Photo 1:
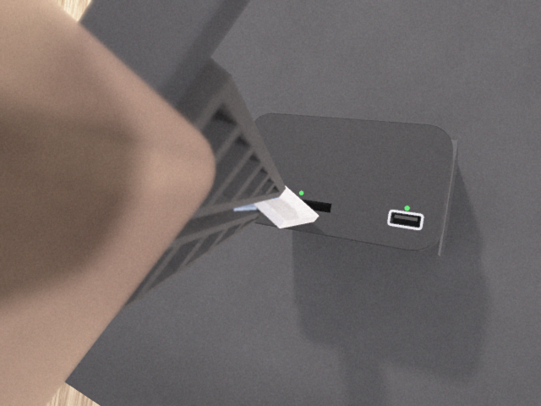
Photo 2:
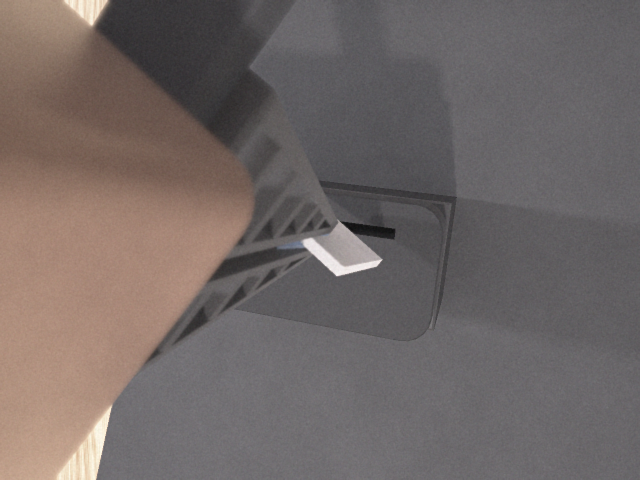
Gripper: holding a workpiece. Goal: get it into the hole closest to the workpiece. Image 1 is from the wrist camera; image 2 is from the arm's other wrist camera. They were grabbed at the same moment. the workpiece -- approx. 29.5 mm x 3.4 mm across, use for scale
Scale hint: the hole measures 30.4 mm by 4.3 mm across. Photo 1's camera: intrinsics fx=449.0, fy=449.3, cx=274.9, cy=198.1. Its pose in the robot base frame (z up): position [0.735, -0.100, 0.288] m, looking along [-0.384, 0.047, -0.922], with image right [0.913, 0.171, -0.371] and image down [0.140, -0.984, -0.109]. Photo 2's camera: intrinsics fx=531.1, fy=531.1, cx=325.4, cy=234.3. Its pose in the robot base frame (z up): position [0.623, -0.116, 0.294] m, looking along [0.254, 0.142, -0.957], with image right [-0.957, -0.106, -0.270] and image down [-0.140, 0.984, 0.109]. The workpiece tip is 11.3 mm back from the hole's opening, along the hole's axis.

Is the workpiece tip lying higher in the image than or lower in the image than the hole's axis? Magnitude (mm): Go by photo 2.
lower, 1.9 mm
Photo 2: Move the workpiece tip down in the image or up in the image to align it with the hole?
up
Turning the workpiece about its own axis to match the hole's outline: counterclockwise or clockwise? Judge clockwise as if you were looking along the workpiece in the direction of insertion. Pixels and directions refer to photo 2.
counterclockwise
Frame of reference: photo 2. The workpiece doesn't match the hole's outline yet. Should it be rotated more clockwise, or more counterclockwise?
It should be rotated more counterclockwise.
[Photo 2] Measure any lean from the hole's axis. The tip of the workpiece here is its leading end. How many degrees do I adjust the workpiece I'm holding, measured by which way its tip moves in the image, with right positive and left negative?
-3°
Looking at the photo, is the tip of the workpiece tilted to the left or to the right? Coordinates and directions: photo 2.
To the right.
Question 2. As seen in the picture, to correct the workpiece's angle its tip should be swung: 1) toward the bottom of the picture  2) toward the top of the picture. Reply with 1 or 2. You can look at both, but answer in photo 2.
2
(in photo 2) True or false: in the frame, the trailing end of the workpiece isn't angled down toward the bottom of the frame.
True
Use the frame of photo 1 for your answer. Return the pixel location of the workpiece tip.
(292, 196)
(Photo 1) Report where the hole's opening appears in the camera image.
(299, 203)
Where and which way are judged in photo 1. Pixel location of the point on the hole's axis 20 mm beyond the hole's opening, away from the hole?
(284, 198)
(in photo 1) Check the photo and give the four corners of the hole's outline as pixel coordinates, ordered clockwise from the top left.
(271, 194), (331, 203), (330, 213), (269, 203)
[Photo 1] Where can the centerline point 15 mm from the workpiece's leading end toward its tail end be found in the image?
(281, 196)
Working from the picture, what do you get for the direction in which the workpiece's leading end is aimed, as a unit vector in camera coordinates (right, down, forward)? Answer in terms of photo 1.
[0.32, 0.00, 0.95]
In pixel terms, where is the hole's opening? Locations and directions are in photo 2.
(357, 228)
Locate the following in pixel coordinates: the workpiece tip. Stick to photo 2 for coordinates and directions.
(350, 236)
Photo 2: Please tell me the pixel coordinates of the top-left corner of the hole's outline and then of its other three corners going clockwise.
(320, 218), (395, 228), (394, 239), (319, 229)
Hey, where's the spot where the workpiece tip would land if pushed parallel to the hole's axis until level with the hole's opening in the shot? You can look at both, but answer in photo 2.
(356, 233)
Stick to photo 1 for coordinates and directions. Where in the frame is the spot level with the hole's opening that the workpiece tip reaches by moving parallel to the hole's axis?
(300, 199)
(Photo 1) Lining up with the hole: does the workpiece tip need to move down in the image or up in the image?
down
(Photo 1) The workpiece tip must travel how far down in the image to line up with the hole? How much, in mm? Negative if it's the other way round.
+1.9
